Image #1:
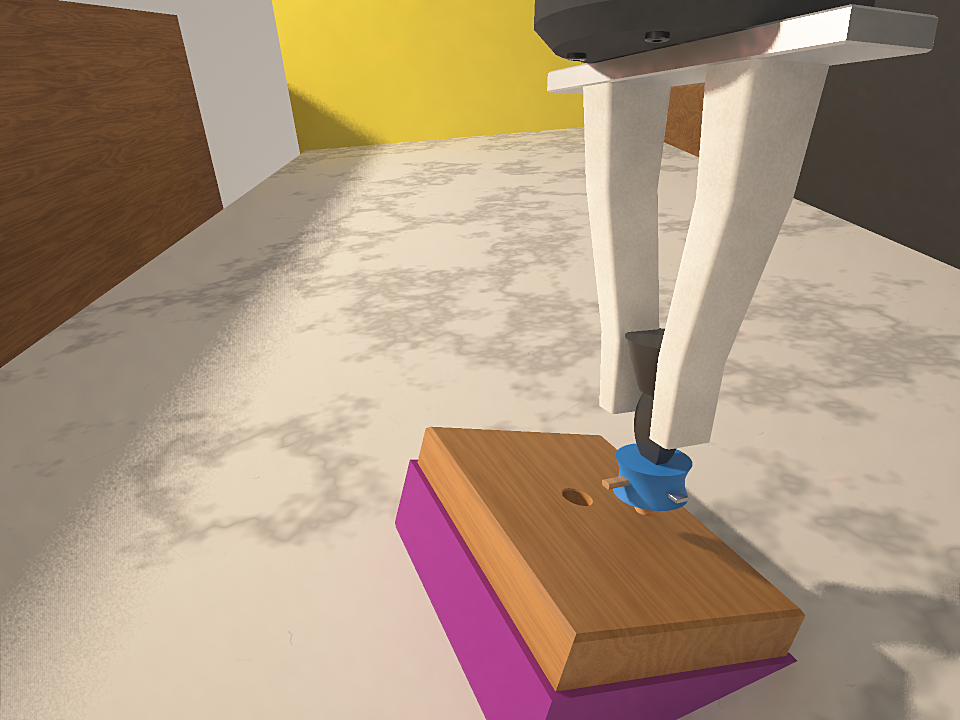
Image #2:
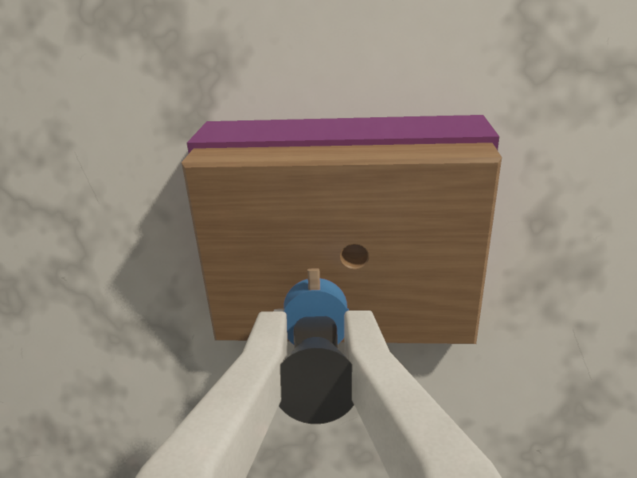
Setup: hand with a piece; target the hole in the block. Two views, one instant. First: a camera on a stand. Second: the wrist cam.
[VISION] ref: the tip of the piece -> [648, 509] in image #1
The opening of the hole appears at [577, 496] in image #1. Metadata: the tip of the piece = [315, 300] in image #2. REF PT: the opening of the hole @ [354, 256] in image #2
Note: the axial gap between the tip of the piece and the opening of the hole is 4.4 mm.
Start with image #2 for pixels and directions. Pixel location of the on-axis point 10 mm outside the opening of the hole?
[354, 272]
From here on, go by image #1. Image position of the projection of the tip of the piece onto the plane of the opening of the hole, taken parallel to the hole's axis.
[643, 522]
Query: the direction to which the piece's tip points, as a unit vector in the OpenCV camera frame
[-0.02, 0.95, 0.30]
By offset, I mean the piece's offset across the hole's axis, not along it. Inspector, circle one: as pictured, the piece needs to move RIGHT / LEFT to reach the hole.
Left
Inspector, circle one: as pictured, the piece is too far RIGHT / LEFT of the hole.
Right
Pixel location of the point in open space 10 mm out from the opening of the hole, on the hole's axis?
[586, 468]
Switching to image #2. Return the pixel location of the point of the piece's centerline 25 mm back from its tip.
[315, 333]
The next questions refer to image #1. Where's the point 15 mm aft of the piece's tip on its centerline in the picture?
[652, 464]
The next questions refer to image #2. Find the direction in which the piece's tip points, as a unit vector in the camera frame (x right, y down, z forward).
[-0.01, -0.30, 0.95]
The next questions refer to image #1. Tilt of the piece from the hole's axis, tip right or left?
right
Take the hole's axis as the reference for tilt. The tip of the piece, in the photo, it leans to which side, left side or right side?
right
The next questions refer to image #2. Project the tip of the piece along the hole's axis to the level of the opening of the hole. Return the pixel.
[316, 293]
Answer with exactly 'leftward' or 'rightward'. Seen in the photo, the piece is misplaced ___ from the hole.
leftward
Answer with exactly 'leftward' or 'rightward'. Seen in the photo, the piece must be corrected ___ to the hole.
rightward
